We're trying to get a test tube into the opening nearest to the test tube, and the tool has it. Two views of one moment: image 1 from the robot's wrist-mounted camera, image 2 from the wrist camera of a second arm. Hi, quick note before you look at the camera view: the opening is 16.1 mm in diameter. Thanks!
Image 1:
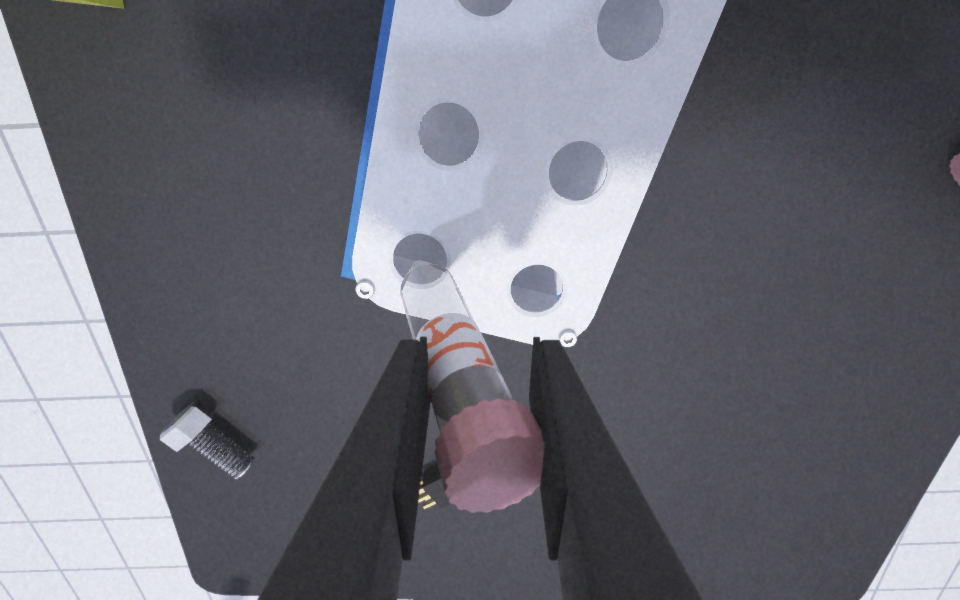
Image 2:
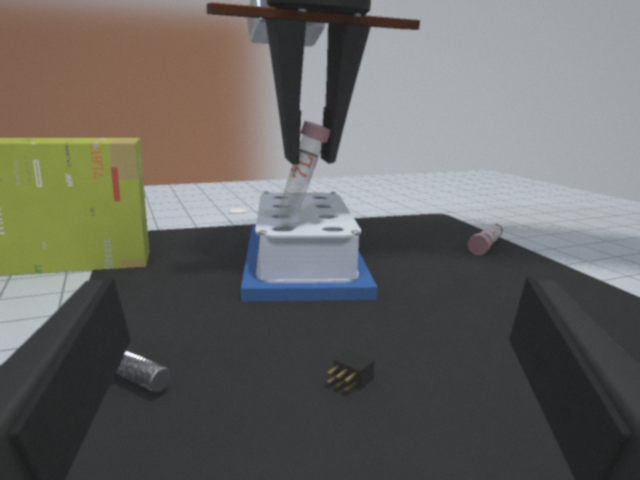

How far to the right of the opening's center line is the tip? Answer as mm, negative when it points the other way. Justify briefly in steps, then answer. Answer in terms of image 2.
Tip at (282,226), opening at (282,228)
Gap along the axis ≈ 1.8 mm
Pushed straight in, it lands at (282,228)
Its miss has a component of 0.3 px to the right
Scale that way ≈ 1.39 px/mm
Offset = 0.3 / 1.39 = 0.2 mm
=> 0.2
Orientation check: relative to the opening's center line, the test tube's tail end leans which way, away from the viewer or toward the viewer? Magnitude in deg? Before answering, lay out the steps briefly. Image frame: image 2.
If it were straight, the test tube would be seen about 75° from end-on
It's seen about 73° from end-on
Its tail end leans 75 - 73 = 2° toward the viewer, so its tip points away from the viewer
=> toward, 2 degrees
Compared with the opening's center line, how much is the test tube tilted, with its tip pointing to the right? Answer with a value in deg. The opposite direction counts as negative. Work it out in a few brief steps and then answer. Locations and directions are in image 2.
Tip at (282,226)
50 mm back along its center line: (305,160)
If it were straight, that would be at (283,156)
The difference has a component of 22.5 px to the right
At about 1.45 px/mm, that's 22.5 / 1.45 = 15.5 mm
Its tail end leans asin(15.5 / 50) = 18° that way, so its tip points to the left
=> -18
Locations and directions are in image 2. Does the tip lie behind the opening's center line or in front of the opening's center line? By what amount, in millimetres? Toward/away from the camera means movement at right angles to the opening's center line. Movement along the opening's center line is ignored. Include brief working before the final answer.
Image 2: tip at (282,226), opening at (282,228)
Image 1: tip at (418,265), opening at (419,260)
Let g be the gap along the axis, d the offset away from image 2's camera, and s the offset to the right in image 2
s ≈ 0.2 mm
In image 2 it looks 1.5 mm out along the axis: 0.96 g + 0.27 d = 1.5
In image 1 it looks 1.5 mm out along the axis: 0.37 g - 0.93 d - 0.06 s = 1.5
Solving: g = 1.8 mm, d = -0.9 mm
=> in front, 0.9 mm
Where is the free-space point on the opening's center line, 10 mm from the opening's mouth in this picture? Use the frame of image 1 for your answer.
(415,273)
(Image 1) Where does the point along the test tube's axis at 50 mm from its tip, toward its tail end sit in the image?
(462,377)
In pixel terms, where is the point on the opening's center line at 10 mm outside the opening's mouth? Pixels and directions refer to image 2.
(282,214)
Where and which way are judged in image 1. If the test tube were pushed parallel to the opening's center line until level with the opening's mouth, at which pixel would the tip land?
(419,263)
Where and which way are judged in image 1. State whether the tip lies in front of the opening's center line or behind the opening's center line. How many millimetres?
behind, 0.9 mm
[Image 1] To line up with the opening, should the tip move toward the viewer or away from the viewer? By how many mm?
toward, 0.9 mm
